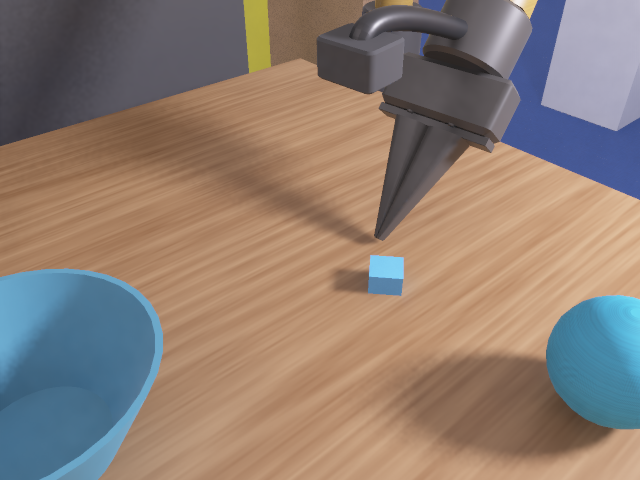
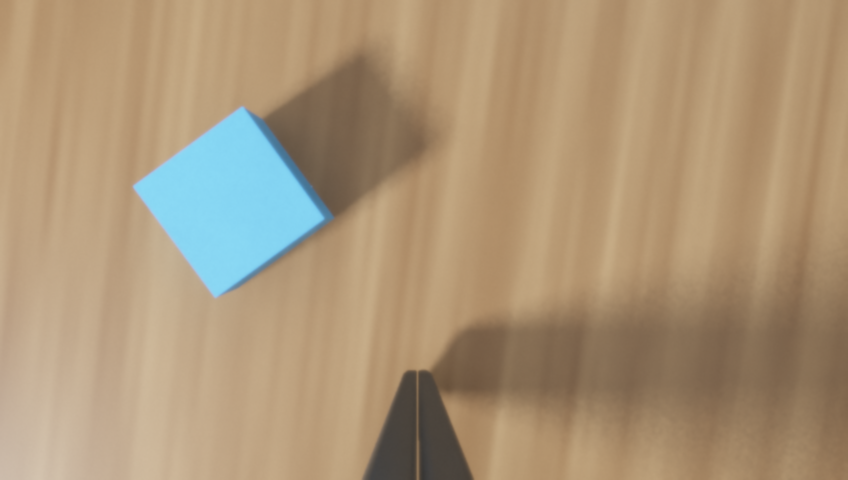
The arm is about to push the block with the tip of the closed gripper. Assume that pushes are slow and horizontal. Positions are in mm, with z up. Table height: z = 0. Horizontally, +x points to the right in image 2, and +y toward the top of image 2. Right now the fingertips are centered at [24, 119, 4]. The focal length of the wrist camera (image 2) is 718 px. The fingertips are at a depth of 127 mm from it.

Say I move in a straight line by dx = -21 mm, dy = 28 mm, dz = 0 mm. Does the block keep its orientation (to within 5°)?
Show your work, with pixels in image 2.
The push goes from [417, 382] to [295, 223].
In image 2, it goes mostly up.
The center of mass is at [239, 203]. Projected to the push's height, it's at [244, 203].
The push's line passes right of the center of mass.
Pushing up, right of the center of mass, turns it counterclockwise.
Answer: No.

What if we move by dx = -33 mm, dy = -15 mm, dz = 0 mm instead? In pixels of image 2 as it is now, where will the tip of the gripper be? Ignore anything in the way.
[230, 468]

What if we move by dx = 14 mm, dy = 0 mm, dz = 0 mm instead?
[494, 382]
